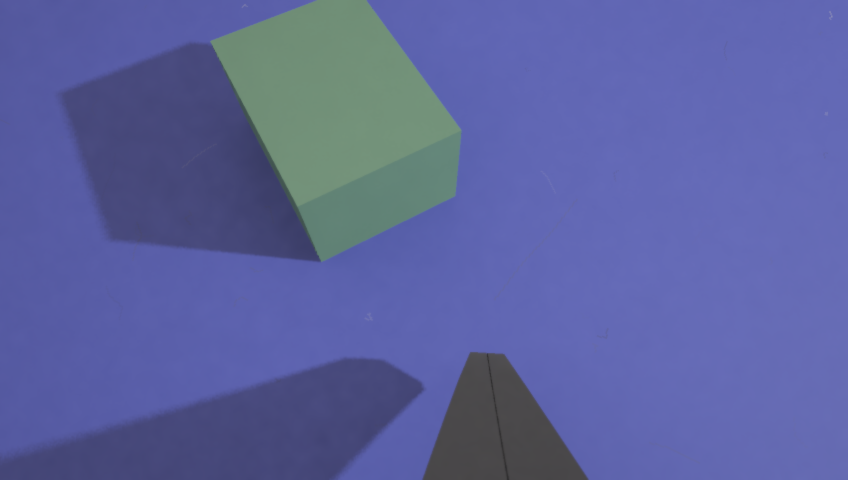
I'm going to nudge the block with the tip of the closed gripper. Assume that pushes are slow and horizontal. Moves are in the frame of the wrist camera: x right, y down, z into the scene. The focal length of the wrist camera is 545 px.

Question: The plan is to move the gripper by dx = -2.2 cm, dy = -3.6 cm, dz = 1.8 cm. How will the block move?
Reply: It slides along with almost no turn.
